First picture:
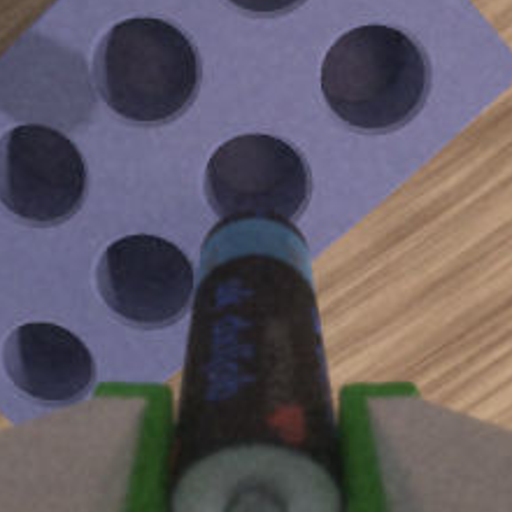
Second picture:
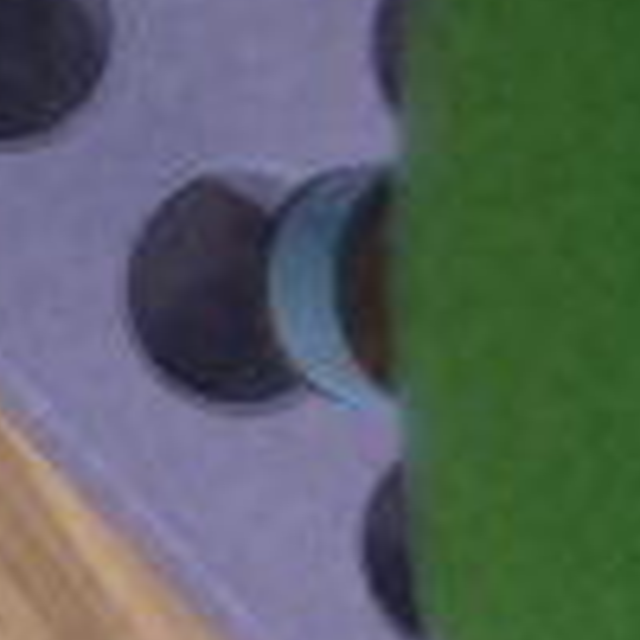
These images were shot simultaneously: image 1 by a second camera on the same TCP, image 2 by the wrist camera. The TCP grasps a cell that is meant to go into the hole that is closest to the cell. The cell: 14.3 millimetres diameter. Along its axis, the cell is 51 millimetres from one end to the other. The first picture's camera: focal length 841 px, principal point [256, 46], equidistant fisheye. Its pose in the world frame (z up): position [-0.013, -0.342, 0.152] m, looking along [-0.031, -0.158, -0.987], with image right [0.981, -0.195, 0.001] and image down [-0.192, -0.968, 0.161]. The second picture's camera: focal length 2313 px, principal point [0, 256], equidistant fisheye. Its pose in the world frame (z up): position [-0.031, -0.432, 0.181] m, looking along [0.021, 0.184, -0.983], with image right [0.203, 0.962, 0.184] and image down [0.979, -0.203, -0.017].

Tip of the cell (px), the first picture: [254, 258]
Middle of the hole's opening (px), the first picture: [255, 185]
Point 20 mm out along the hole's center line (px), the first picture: [254, 231]
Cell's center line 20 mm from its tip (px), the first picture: [255, 331]
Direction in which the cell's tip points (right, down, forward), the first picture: [0.00, -0.16, 0.99]
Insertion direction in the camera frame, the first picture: [0.00, -0.16, 0.99]
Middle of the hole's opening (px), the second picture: [245, 286]
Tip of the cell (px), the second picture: [362, 285]
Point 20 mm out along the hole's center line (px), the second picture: [337, 285]
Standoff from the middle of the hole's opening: 27.4 mm
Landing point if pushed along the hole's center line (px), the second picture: [233, 286]
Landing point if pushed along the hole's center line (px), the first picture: [254, 190]

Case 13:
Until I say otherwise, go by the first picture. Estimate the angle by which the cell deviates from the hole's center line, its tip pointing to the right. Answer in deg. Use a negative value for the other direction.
0
